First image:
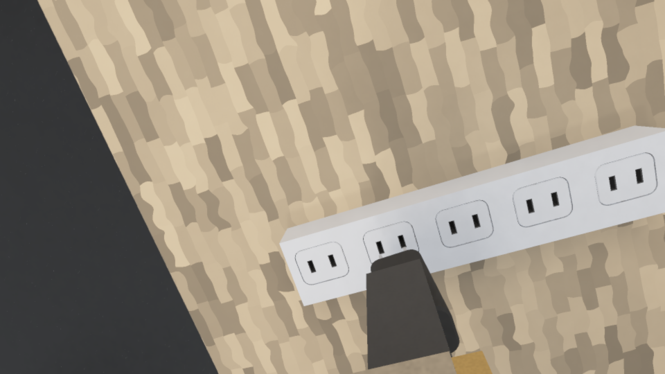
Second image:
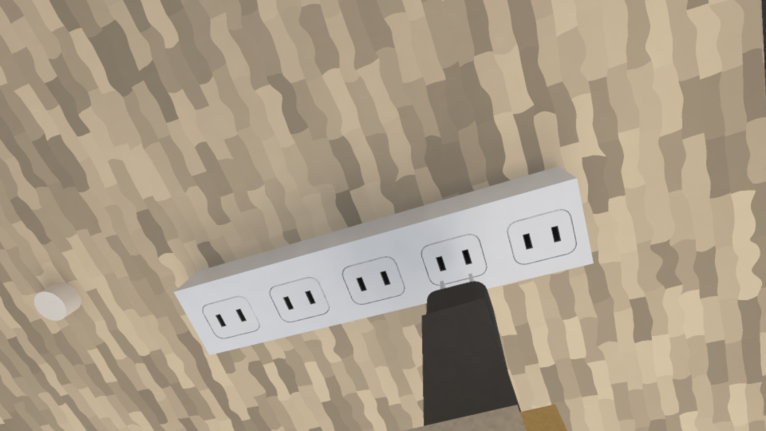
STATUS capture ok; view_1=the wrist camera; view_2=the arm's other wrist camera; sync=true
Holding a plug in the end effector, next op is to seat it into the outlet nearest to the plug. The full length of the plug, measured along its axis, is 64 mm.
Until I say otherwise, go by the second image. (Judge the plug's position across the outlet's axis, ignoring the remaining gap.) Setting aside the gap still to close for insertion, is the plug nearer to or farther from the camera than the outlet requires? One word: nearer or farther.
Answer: farther
